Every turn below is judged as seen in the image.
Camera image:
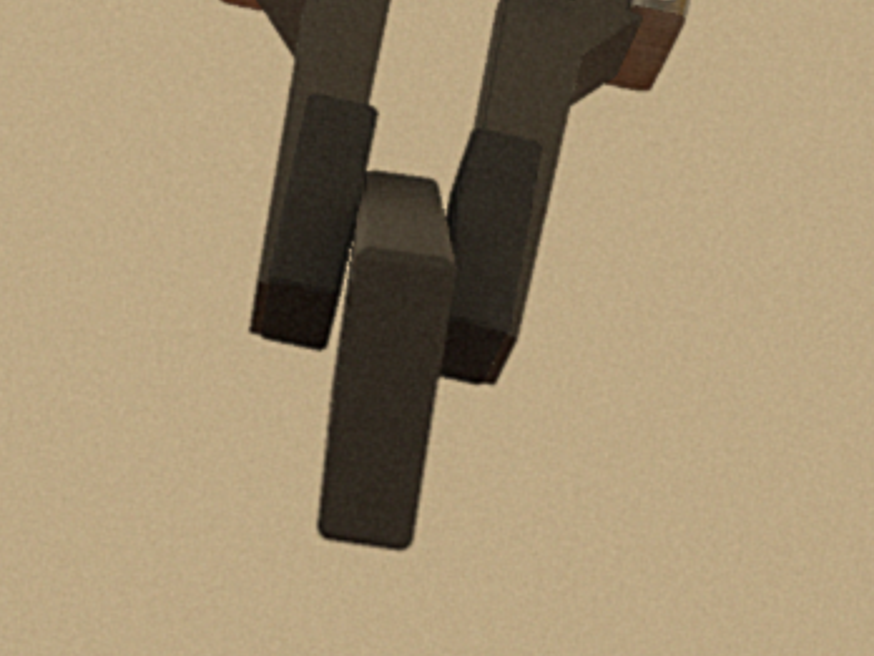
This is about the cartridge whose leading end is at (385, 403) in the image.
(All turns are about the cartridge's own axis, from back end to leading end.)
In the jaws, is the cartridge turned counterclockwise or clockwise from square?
Counterclockwise
